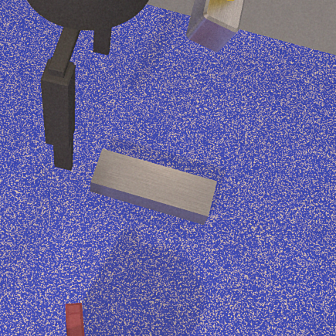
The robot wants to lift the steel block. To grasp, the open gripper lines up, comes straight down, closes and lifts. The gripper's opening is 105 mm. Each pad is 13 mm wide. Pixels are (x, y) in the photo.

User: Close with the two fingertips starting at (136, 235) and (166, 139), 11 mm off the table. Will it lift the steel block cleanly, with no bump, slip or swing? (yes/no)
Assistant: yes
